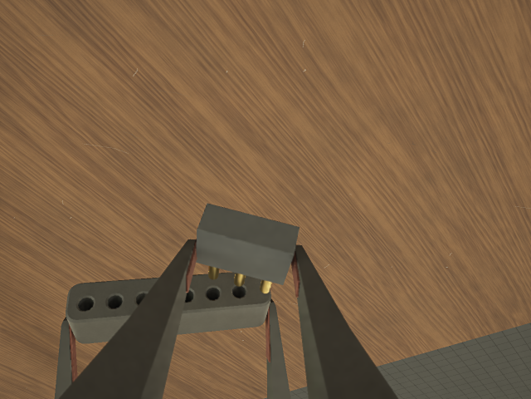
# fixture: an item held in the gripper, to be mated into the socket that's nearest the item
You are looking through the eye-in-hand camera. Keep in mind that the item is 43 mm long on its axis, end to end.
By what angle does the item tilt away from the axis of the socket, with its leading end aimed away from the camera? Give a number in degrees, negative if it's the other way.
3

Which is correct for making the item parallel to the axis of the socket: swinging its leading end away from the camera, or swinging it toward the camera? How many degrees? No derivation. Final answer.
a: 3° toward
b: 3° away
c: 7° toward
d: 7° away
a
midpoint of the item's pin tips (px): (239, 281)
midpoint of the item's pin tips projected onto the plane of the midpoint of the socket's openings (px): (237, 290)
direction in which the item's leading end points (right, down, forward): [-0.14, 0.61, 0.78]
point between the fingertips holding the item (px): (245, 247)

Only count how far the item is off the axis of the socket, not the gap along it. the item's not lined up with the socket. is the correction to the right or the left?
to the left

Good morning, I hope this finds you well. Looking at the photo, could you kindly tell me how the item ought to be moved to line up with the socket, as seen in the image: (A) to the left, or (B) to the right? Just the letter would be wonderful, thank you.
A

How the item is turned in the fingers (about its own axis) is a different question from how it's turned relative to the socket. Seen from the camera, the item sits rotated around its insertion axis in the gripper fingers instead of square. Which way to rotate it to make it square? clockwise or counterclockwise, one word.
counterclockwise

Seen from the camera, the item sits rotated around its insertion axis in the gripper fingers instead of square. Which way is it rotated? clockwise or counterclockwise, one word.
clockwise

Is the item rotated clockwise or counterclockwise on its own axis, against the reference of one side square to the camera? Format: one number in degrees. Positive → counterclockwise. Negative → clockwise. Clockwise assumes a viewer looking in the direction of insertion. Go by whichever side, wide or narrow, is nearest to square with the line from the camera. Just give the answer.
-4

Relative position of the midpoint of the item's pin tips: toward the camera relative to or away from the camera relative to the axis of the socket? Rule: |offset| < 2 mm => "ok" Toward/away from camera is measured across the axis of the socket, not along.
away

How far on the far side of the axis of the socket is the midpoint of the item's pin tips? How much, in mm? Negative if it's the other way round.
2.7
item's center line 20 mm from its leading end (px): (243, 259)

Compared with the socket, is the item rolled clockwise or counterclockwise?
clockwise
